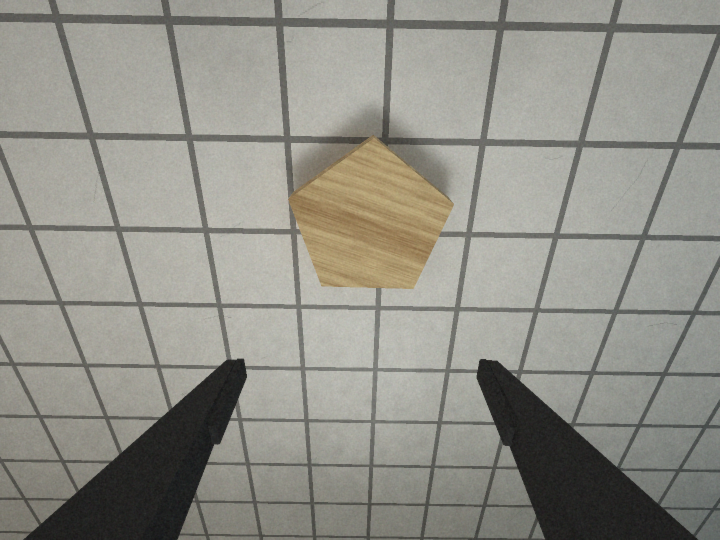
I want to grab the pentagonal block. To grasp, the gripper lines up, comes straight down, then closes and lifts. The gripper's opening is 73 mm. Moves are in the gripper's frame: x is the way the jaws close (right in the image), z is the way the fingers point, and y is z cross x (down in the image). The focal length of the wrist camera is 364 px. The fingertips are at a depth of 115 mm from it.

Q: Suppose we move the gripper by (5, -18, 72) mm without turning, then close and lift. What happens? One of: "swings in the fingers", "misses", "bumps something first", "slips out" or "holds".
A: holds
